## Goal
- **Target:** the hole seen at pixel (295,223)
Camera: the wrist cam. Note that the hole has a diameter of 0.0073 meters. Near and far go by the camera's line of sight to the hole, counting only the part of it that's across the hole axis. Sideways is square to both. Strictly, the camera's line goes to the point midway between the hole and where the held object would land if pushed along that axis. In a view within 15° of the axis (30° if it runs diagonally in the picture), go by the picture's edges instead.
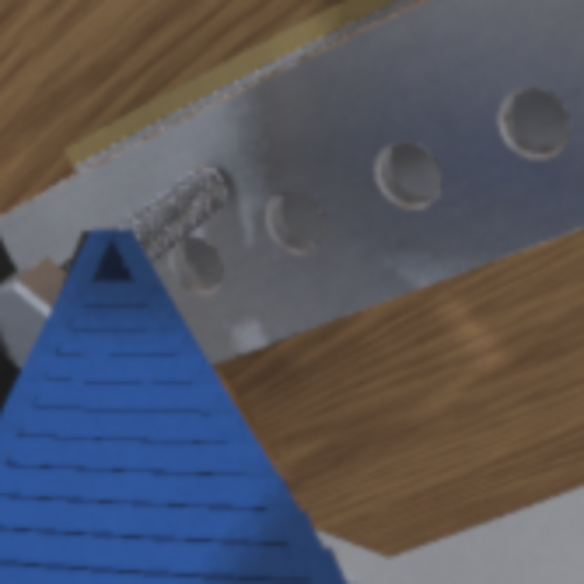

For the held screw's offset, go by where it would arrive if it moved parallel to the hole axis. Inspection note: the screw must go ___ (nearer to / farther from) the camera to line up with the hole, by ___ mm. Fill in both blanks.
Nearer to, 5.8 mm
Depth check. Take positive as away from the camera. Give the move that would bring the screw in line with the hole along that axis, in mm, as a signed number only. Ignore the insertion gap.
-5.8
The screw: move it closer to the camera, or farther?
Closer
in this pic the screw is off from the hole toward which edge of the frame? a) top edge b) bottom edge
a
